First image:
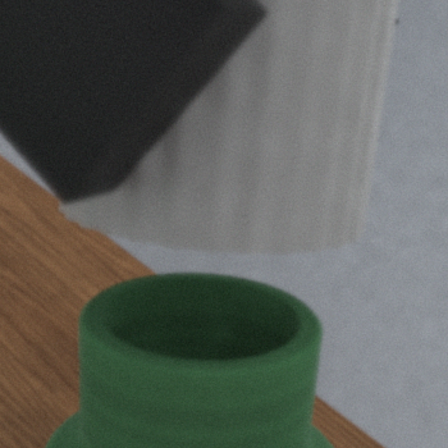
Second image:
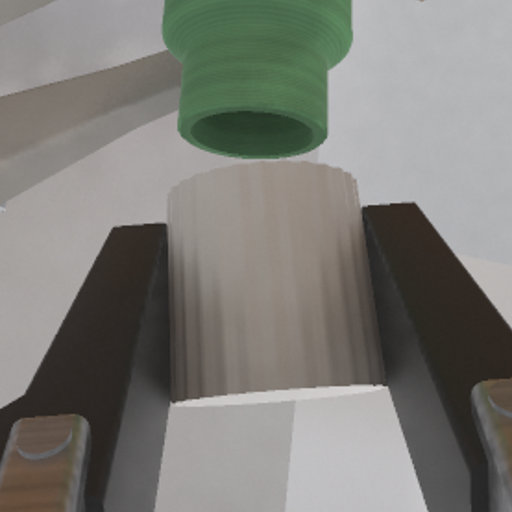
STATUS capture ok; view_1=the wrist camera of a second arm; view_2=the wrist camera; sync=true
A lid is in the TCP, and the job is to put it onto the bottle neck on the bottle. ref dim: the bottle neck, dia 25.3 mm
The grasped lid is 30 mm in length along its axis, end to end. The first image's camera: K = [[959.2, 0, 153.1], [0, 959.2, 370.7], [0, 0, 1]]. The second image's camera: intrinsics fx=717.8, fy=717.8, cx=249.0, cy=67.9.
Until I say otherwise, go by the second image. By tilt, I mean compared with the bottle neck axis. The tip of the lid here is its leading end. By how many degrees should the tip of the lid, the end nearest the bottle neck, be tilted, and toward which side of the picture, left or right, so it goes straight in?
6.7° to the right
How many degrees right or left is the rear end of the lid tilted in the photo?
6.7° right.
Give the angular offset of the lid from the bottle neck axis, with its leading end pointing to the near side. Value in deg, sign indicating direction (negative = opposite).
-1.3
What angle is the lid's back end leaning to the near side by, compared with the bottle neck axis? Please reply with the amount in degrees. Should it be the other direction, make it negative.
1.3
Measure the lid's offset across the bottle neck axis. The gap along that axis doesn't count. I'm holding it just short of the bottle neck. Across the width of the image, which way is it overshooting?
To the right.
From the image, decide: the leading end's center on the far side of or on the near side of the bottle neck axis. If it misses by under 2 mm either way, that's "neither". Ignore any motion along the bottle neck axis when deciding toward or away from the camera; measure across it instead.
neither
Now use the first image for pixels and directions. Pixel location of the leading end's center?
(210, 216)
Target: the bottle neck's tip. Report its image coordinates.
(200, 315)
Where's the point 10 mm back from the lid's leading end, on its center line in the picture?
(219, 114)
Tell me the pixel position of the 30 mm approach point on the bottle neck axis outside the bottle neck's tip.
(218, 9)
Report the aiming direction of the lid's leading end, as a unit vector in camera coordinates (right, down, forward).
[-0.07, 0.93, 0.36]
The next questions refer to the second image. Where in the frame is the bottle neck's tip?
(252, 135)
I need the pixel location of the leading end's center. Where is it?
(262, 193)
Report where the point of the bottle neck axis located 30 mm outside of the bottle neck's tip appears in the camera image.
(243, 324)
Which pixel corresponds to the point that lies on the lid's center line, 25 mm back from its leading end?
(276, 361)
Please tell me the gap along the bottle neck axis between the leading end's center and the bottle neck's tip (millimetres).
10.1 mm
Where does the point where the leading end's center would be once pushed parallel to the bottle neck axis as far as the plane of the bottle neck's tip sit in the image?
(264, 134)
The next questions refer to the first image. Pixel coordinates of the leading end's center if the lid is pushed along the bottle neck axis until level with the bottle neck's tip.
(205, 308)
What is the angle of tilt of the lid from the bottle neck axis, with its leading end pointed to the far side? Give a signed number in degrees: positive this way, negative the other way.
-6.6
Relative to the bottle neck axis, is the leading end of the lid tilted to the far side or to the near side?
near side
